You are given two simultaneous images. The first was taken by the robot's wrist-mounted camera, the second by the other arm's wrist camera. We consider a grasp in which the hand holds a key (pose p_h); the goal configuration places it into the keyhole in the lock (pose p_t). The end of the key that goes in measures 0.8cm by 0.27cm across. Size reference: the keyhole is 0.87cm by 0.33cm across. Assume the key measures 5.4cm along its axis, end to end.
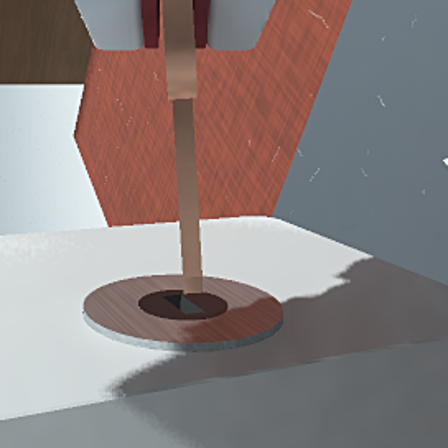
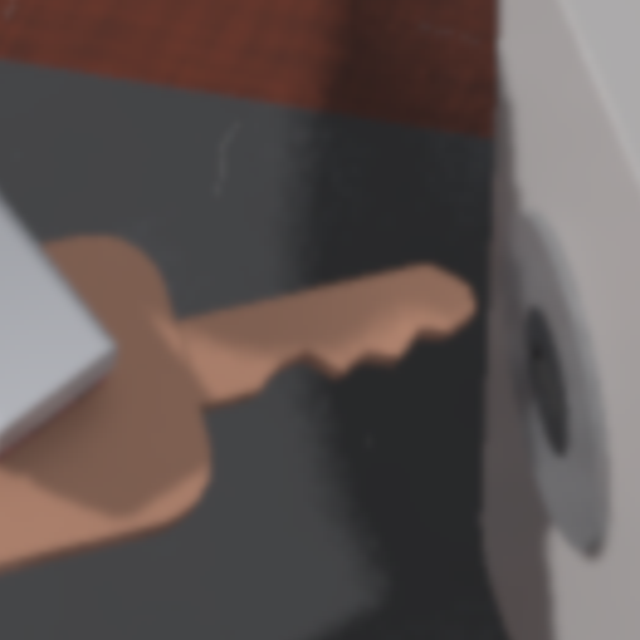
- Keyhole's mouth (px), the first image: (183, 304)
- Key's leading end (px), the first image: (193, 291)
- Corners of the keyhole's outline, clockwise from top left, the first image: (162, 296), (180, 294), (205, 312), (185, 314)
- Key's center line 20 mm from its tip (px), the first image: (185, 151)
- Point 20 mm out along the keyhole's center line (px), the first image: (187, 177)
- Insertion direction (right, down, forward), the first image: [-0.03, 0.99, 0.13]
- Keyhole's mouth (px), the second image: (547, 381)
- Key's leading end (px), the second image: (468, 303)
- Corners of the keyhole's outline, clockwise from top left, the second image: (535, 334), (561, 403), (560, 428), (533, 359)
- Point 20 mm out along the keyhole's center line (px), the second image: (333, 423)
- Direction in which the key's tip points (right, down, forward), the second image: [0.92, -0.17, 0.36]
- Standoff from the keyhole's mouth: 5 mm
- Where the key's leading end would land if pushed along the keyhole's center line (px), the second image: (522, 292)
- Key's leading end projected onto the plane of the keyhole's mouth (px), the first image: (192, 325)

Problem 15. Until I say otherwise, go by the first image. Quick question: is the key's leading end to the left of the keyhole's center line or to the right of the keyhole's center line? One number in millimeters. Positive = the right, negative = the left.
1

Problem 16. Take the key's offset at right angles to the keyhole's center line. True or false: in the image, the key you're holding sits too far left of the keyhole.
False

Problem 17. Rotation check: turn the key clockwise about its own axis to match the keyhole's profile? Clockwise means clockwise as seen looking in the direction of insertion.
No

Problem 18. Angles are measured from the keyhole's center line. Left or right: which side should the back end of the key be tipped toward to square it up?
Right

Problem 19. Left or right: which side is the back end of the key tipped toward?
Left

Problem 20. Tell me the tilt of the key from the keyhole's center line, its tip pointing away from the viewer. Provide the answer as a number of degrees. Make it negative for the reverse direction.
-4

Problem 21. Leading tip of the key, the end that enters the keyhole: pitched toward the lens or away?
Toward the lens

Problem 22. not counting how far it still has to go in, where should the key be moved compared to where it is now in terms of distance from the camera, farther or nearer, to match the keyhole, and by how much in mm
farther, 9 mm

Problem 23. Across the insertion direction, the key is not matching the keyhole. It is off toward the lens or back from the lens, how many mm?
Toward the lens, 9 mm.

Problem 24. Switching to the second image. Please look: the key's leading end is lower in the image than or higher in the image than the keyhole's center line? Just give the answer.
Higher

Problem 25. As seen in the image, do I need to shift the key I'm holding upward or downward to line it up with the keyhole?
downward
